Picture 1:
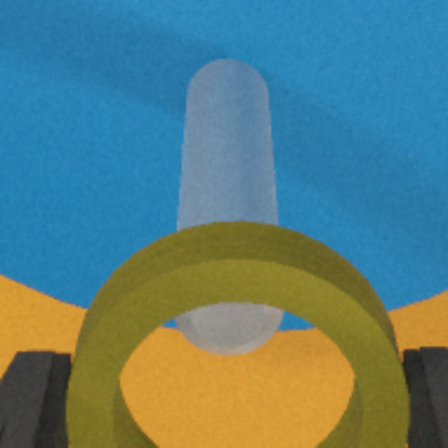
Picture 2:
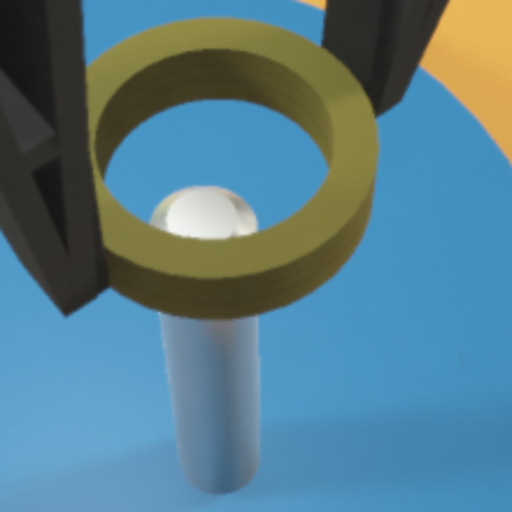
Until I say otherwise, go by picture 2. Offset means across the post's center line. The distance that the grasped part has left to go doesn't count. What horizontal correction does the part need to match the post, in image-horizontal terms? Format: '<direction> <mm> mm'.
left 1.7 mm
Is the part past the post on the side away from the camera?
No
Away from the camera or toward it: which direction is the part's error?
Toward the camera.
